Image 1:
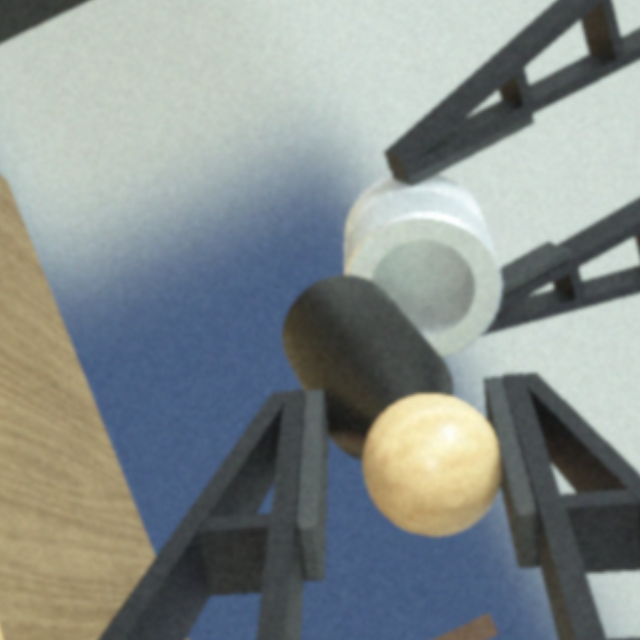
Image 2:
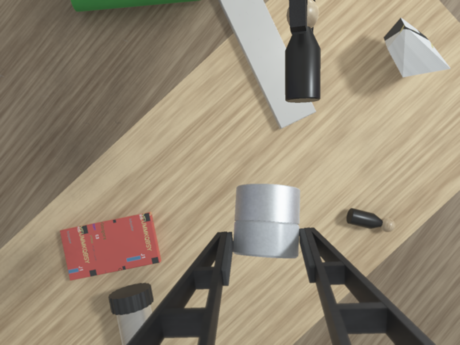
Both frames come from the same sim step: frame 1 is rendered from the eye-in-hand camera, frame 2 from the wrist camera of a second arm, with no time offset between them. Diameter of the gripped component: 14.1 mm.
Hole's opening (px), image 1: (422, 288)
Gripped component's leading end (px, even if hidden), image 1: (339, 330)
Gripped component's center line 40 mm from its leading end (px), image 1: (455, 497)
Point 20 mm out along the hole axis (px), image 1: (431, 343)
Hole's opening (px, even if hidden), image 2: (268, 188)
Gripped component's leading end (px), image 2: (302, 100)
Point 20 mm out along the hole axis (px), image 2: (270, 135)
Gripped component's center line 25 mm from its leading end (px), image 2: (302, 37)
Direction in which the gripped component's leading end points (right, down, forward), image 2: [0.02, 1.00, 0.07]
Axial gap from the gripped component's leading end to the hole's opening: 37.6 mm
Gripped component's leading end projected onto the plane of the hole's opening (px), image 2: (300, 193)
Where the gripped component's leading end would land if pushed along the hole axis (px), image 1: (341, 228)

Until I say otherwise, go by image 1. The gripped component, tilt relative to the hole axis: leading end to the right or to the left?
Left

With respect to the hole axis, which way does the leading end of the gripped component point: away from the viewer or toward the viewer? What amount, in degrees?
0°

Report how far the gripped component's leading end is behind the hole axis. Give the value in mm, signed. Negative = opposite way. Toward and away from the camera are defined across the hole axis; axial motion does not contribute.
-10.2

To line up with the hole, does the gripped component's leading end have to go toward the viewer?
No
